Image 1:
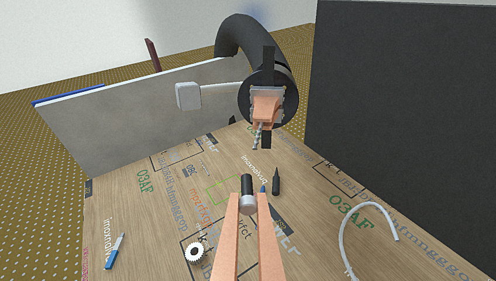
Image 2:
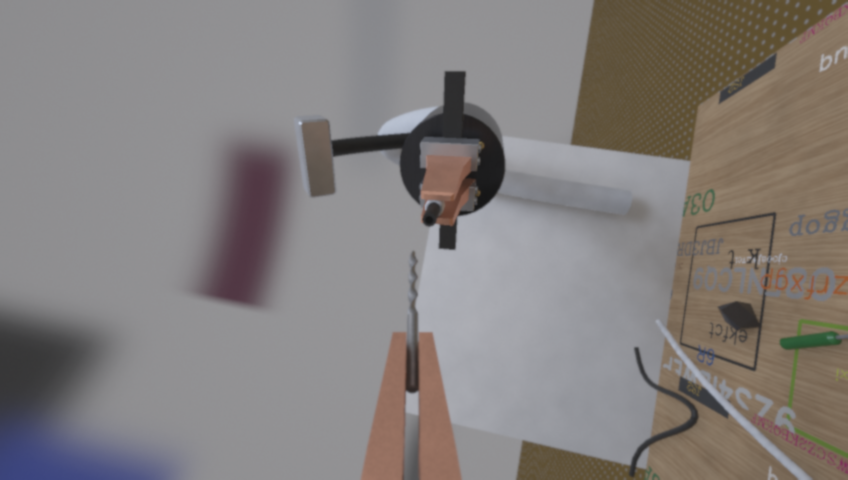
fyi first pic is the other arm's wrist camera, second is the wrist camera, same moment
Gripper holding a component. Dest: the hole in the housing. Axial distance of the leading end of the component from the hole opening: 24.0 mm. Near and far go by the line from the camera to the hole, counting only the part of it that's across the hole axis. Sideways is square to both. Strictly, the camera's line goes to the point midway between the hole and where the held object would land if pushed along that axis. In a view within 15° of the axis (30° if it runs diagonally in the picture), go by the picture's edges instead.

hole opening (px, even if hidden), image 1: [246, 177]
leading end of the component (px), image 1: [254, 149]
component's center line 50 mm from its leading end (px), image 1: [261, 123]
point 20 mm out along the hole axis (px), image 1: [245, 156]
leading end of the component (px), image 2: [413, 254]
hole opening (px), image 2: [429, 220]
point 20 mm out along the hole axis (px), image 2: [422, 236]
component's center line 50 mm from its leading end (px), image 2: [412, 348]
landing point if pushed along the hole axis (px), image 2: [422, 232]
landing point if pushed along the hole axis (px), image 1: [257, 173]

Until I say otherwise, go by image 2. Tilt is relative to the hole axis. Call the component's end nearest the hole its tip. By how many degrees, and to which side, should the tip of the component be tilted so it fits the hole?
14° to the right

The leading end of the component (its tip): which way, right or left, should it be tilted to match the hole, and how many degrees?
Right, 14°

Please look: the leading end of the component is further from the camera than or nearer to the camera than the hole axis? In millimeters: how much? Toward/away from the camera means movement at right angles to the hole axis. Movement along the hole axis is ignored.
further, 7.7 mm

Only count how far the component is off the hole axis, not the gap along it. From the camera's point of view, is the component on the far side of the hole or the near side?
The far side

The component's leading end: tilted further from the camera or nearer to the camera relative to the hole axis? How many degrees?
nearer, 7°

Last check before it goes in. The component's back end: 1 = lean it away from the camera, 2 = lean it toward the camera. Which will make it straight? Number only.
2
